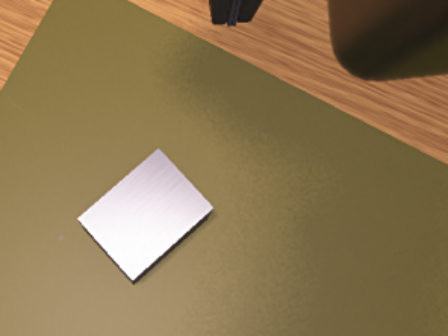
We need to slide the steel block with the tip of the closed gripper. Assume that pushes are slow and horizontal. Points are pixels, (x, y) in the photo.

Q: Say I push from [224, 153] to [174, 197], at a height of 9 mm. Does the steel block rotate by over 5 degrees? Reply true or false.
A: false
